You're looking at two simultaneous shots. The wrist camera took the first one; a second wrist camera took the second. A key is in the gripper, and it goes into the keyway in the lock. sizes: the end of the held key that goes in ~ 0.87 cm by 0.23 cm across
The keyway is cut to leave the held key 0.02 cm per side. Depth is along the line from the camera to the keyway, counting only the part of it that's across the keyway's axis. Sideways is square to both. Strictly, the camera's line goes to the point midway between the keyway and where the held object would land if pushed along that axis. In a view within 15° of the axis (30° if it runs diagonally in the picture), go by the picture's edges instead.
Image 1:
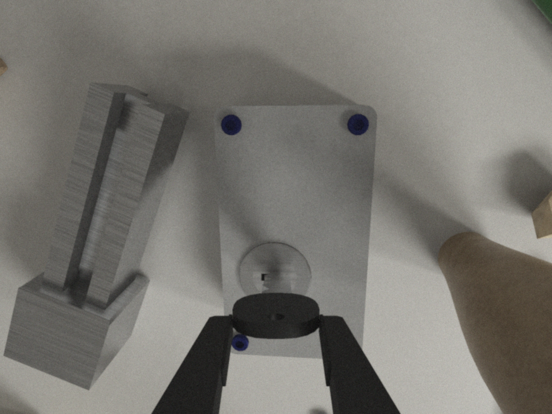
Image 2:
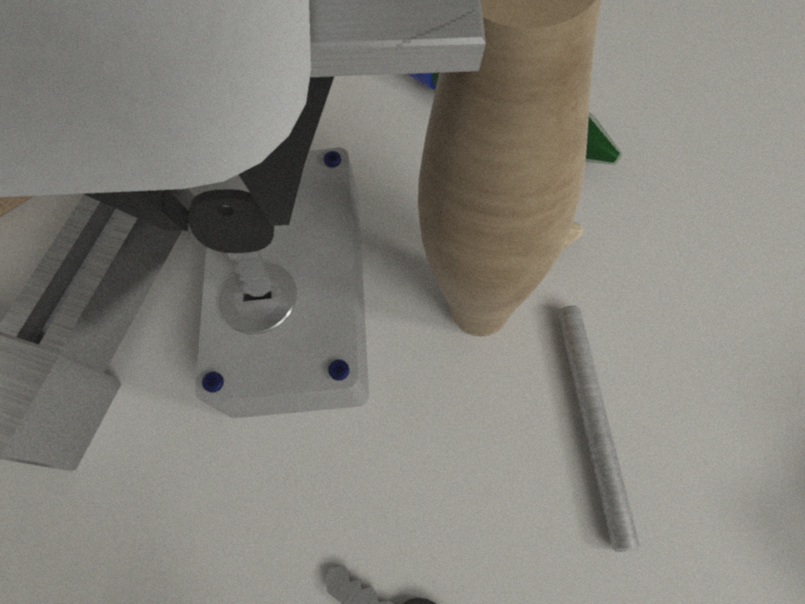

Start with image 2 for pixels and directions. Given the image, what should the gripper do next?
Tilt the key's rear end 10.3° to the left and 5.5° nearer to the camera, pivoting on its tip. Shift the key 0.8 mm to the left. Then slide it straight in.
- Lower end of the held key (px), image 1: [275, 276]
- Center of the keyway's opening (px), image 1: [274, 277]
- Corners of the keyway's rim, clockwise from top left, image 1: [261, 273], [288, 274], [288, 281], [261, 280]
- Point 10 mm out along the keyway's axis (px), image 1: [271, 292]
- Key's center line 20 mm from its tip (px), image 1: [275, 296]
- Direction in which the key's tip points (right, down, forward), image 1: [0.00, -0.10, 1.00]
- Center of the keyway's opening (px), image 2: [257, 296]
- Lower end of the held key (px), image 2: [258, 293]
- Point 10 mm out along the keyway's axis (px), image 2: [246, 282]
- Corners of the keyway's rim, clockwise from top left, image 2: [243, 293], [271, 291], [271, 298], [243, 301]
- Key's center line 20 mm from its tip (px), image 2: [243, 252]
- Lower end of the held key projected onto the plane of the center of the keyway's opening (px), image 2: [259, 293]
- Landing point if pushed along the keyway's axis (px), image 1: [276, 275]
